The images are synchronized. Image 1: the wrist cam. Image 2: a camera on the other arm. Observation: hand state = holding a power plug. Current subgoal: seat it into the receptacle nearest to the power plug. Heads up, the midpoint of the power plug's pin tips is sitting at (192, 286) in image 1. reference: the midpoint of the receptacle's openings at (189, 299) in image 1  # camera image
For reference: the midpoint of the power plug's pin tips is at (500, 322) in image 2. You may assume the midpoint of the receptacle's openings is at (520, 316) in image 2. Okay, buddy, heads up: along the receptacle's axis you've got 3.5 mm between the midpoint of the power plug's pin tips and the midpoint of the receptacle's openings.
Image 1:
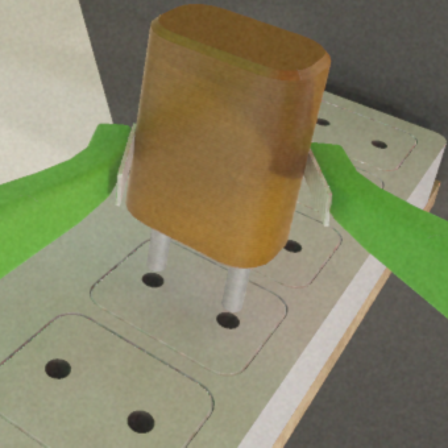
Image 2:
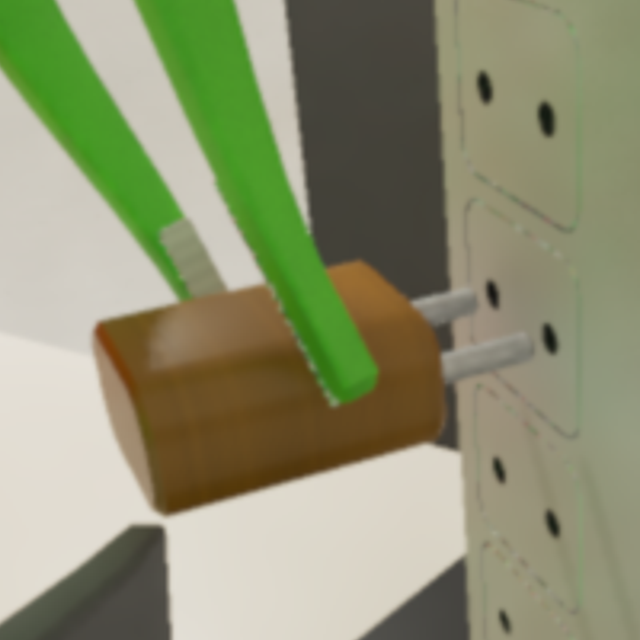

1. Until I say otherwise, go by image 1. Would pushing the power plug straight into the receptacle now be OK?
Yes. It's lined up and straight, so slide it straight in.
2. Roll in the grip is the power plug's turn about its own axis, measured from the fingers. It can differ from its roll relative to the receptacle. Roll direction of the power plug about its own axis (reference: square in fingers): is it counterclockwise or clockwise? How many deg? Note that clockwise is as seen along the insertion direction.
29° clockwise
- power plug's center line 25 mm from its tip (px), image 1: (211, 188)
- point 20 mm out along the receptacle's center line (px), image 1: (203, 224)
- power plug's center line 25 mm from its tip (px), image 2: (350, 361)
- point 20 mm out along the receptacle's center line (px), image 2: (402, 345)
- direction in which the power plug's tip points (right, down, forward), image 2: [0.90, -0.26, 0.35]
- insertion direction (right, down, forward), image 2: [0.90, -0.26, 0.35]
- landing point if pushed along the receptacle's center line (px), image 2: (520, 317)
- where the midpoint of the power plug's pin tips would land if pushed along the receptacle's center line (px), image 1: (190, 299)
